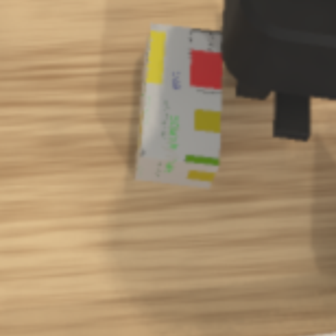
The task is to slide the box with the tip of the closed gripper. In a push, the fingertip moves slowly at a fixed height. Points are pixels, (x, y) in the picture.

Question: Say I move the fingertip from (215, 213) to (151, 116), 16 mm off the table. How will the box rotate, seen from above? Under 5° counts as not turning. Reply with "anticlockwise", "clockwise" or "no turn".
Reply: clockwise
